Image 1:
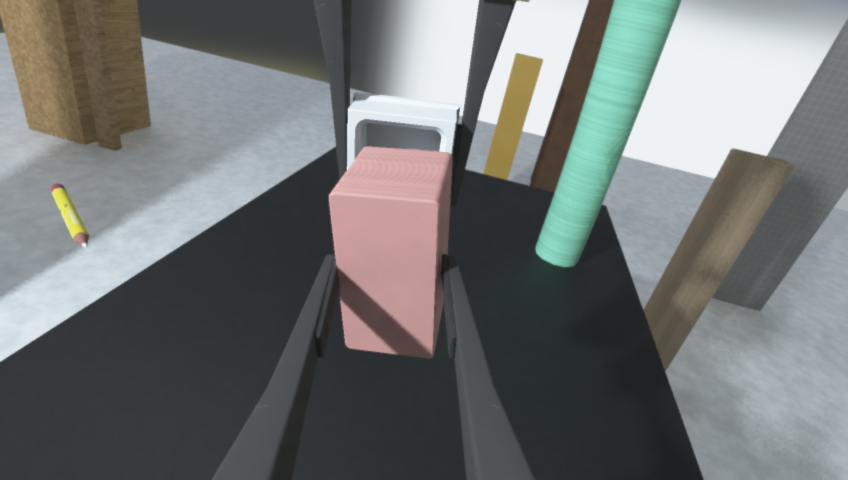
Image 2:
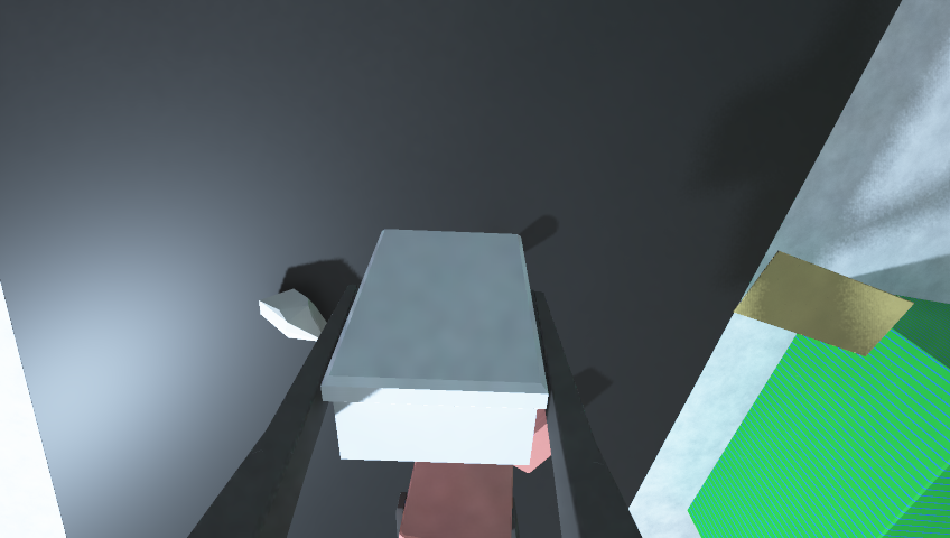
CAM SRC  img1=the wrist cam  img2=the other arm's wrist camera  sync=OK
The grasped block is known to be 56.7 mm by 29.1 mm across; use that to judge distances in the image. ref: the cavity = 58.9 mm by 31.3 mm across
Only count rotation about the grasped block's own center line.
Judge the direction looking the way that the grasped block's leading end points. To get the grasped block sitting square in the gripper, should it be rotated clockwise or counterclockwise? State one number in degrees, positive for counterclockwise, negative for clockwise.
-0.6
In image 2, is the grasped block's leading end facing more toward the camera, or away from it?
Toward
